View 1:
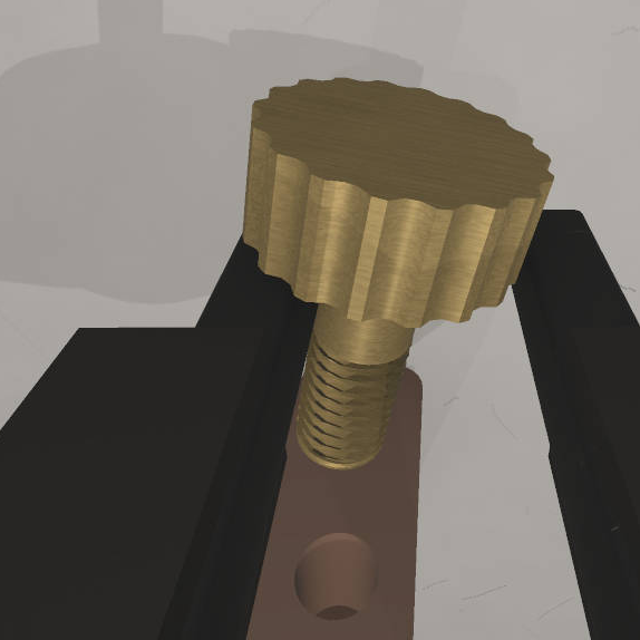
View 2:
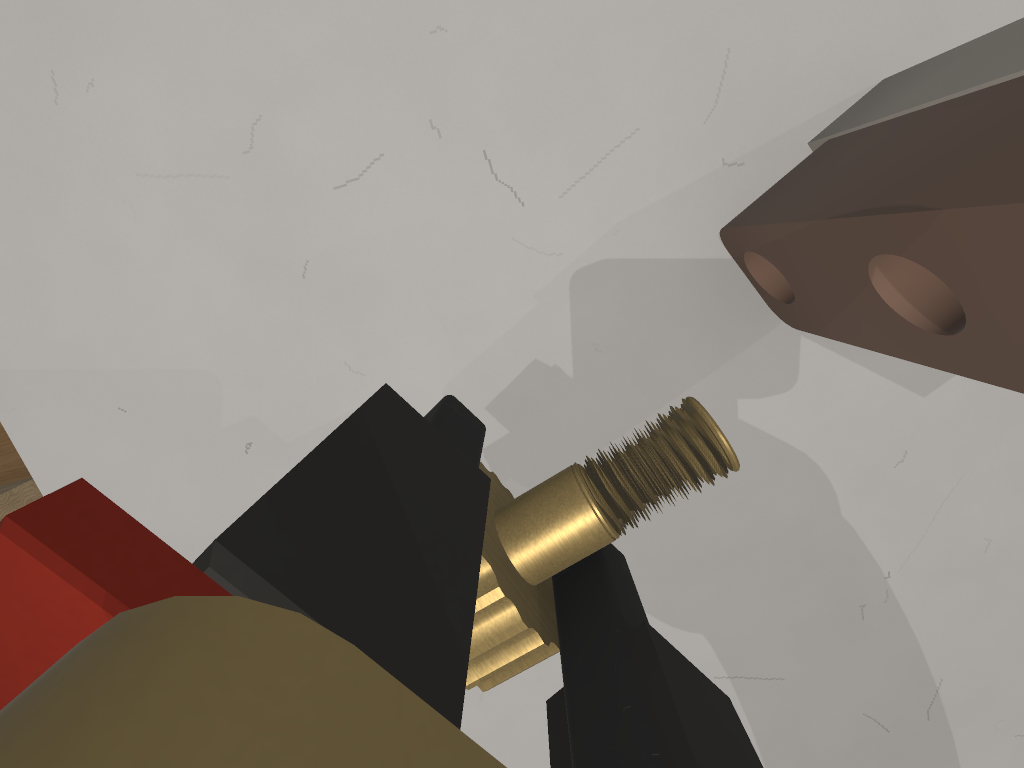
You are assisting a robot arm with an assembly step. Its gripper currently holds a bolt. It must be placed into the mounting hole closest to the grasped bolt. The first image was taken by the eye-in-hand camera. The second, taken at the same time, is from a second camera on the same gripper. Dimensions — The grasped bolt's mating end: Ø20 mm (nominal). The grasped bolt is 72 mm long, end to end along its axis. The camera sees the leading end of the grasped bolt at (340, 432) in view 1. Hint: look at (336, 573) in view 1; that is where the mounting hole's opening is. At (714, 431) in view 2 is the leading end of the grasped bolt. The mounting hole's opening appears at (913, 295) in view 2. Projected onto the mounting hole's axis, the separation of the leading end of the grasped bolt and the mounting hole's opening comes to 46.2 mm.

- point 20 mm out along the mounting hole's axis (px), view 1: (337, 526)
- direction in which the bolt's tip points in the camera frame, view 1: [-0.21, 0.85, 0.48]
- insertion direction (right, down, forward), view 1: [-0.07, 0.87, 0.49]
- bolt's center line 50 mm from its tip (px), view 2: (525, 540)
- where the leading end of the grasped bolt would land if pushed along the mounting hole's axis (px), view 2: (895, 293)
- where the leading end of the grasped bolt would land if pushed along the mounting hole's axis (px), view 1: (339, 553)

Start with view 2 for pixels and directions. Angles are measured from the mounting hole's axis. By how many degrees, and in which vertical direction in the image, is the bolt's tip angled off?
7° down

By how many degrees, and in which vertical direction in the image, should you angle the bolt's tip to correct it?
7° up

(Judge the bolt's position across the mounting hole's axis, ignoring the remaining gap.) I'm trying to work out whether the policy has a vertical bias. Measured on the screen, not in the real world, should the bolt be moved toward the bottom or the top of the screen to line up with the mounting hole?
Bottom

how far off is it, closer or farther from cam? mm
farther, 4.5 mm

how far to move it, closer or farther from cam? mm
closer, 4.5 mm

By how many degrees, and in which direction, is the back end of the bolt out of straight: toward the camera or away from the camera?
4°, toward the camera

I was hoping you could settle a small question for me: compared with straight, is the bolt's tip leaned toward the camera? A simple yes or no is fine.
No
